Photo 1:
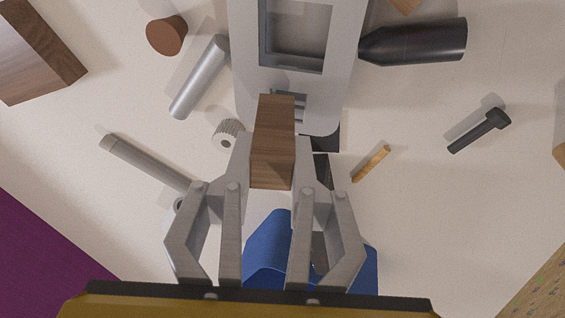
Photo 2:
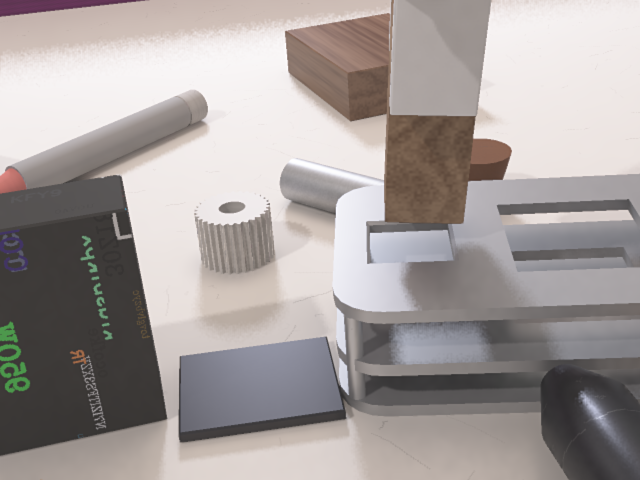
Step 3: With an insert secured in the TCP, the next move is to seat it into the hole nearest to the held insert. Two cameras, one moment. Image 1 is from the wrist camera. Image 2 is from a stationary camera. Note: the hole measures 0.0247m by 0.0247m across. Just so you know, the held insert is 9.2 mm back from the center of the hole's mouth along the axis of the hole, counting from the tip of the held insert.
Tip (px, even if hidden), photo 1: [276, 108]
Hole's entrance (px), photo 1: [287, 106]
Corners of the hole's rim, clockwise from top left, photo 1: [271, 89], [306, 94], [302, 122], [270, 117]
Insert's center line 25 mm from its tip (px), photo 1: [274, 130]
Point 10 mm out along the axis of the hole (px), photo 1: [284, 115]
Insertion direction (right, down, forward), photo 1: [0.20, -0.70, 0.68]
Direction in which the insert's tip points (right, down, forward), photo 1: [0.02, -0.68, 0.73]
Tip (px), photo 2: [422, 202]
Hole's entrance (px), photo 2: [410, 239]
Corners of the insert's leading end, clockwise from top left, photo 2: [387, 182], [454, 183], [458, 224], [388, 222]
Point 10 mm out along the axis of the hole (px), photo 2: [409, 210]
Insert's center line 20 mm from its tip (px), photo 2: [426, 146]
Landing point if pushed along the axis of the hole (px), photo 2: [422, 229]
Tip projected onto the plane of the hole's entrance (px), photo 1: [278, 100]

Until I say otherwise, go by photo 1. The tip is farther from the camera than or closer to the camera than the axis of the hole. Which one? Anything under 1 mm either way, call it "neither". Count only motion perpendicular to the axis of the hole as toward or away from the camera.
Closer

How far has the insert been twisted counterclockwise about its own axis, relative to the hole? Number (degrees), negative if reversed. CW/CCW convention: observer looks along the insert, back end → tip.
-1

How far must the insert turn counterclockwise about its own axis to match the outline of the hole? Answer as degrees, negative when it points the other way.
1

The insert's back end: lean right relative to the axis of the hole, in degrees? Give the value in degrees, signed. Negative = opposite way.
9

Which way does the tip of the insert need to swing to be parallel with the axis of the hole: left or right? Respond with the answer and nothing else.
Right

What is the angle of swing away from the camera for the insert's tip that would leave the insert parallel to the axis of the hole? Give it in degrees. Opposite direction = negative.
-6
